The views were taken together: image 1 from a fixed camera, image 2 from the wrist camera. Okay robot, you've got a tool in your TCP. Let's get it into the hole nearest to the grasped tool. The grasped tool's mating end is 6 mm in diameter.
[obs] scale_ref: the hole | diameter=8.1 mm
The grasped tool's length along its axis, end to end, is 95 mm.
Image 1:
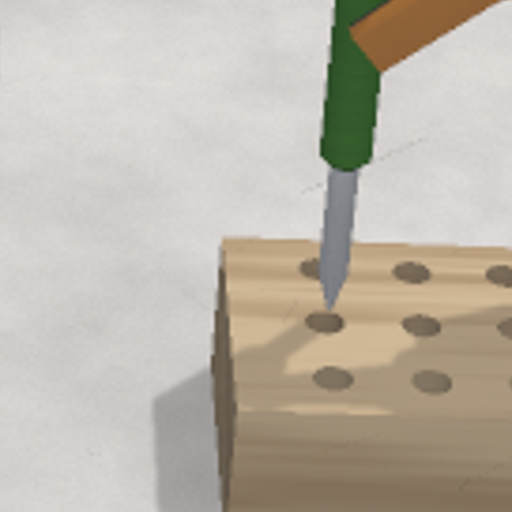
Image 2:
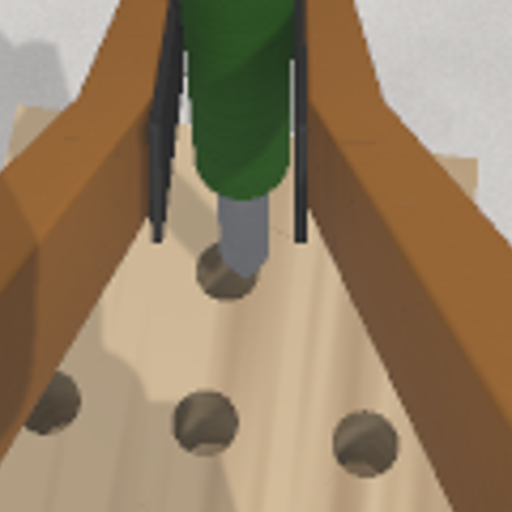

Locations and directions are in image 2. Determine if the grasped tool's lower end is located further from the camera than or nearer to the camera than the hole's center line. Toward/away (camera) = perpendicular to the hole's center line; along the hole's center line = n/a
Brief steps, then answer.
Image 2: bottom at (245, 275), hole at (227, 270)
Image 1: bottom at (329, 309), hole at (325, 322)
Let g be the gap along the axis, d the offset away from image 2's camera, and s the offset to the right in image 2
s ≈ 2.3 mm
In image 2 it looks -0.7 mm out along the axis: 0.35 g + 0.94 d - 0.01 s = -0.7
In image 1 it looks 2.7 mm out along the axis: 0.83 g - 0.17 d + 0.53 s = 2.7
Solving: g = 1.5 mm, d = -1.3 mm
So: nearer
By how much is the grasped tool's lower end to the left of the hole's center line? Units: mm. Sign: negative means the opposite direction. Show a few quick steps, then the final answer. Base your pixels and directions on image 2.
Bottom at (245, 275), hole at (227, 270)
Gap along the axis ≈ 1.5 mm
Pushed straight in, it lands at (245, 279)
Its miss has a component of 18.0 px to the right
Scale that way ≈ 7.88 px/mm
Offset = 18.0 / 7.88 = 2.3 mm
So: -2.3
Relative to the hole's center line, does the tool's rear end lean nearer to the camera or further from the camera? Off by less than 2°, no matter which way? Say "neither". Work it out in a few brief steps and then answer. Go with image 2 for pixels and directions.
Bottom at (245, 275)
50 mm back along its center line: (240, 102)
If it were straight, that would be at (240, 102)
The difference has a component of 0.0 px further from the camera
At about 8.96 px/mm, that's 0.0 / 8.96 = 0.0 mm
Its rear end leans asin(0.0 / 50) = 0° that way
So: neither
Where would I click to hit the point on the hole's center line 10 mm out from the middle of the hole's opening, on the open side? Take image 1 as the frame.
(329, 281)
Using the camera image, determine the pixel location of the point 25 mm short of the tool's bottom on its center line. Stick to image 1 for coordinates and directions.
(340, 205)
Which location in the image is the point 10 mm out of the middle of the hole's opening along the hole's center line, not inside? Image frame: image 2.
(225, 241)
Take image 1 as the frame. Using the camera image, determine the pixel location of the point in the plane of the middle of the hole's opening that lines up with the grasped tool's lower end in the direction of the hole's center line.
(328, 315)
